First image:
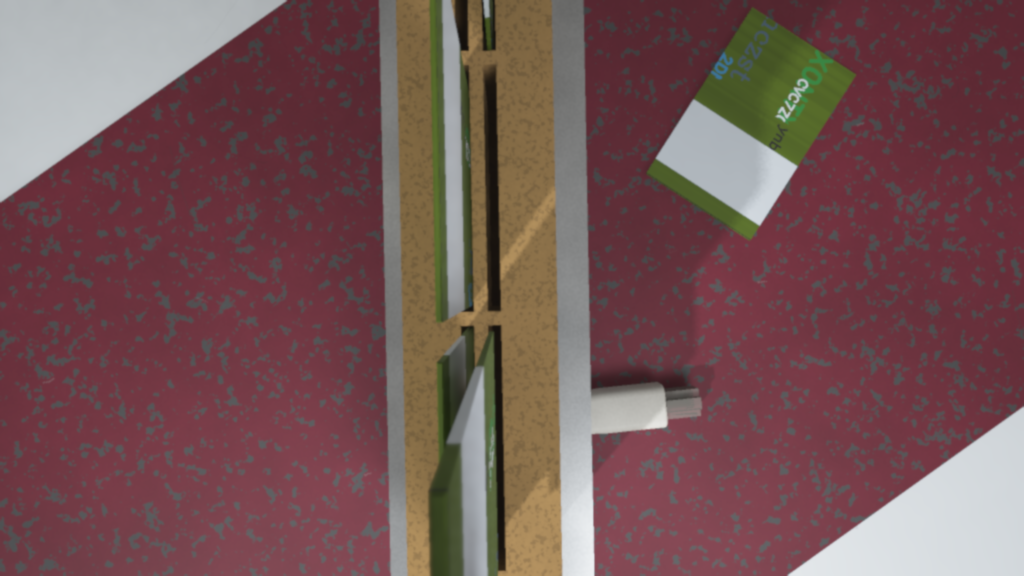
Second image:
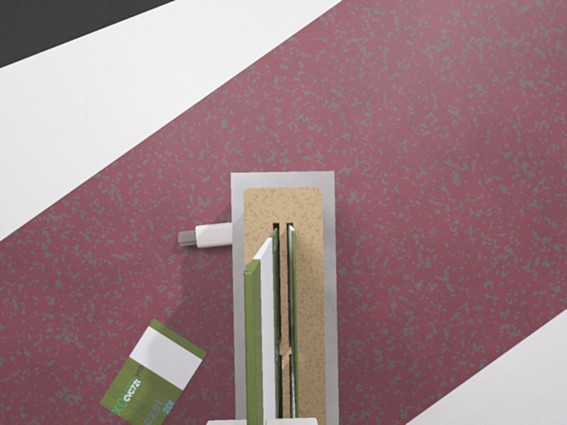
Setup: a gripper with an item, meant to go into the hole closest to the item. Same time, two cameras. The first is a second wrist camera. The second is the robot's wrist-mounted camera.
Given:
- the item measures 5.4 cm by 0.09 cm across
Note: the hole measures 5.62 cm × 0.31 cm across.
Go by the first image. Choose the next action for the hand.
Shift the item 1 mm away from the viewer. Then push it straight in.
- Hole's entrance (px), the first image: (497, 448)
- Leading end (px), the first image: (493, 464)
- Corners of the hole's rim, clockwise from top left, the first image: (487, 325), (501, 325), (506, 570), (492, 571)
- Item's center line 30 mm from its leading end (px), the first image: (488, 530)
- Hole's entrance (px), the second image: (277, 285)
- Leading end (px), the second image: (277, 295)
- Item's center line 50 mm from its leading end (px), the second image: (271, 361)
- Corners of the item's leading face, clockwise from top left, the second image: (275, 232), (277, 231), (279, 359), (277, 359)
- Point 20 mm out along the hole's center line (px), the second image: (275, 298)
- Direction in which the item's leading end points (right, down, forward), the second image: [-0.01, 0.00, 1.00]
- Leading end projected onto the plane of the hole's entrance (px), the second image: (278, 287)
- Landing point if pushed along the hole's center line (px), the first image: (495, 444)
